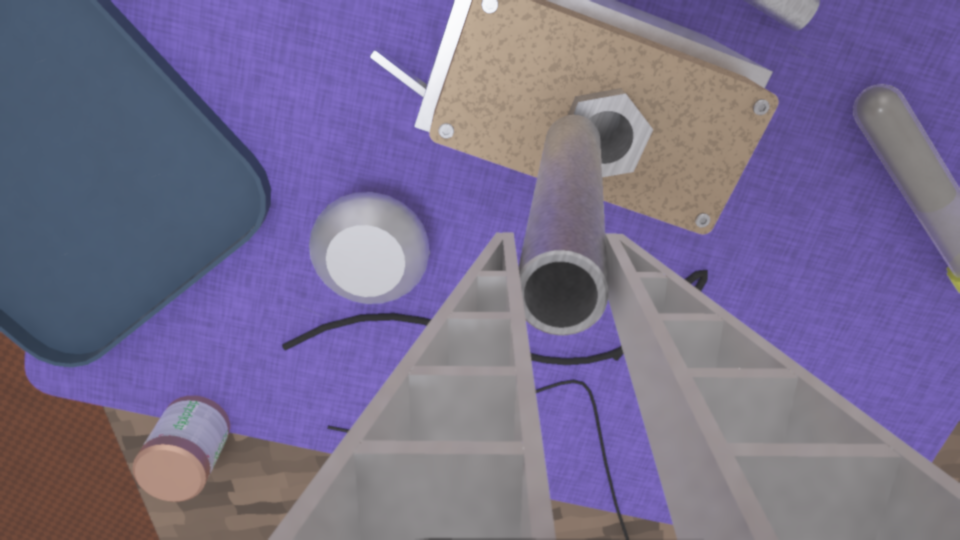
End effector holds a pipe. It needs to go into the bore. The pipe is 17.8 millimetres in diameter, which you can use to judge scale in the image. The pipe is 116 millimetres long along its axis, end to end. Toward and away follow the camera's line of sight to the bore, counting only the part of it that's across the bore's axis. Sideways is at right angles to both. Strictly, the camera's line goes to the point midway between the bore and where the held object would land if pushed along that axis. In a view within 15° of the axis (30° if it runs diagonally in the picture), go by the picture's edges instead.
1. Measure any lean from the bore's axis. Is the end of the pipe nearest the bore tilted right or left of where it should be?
right

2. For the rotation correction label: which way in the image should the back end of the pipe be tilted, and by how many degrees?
Right, 6°

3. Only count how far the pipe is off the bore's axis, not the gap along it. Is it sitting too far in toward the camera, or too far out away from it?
Too far in toward the camera

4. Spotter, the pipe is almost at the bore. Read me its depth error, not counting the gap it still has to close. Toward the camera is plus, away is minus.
+6.9 mm

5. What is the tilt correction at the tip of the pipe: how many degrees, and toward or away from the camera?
5° toward the camera

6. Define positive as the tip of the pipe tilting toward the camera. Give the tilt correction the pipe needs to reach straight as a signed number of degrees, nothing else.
5

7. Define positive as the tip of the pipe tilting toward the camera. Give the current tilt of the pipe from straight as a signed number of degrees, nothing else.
-5

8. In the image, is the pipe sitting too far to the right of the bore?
No
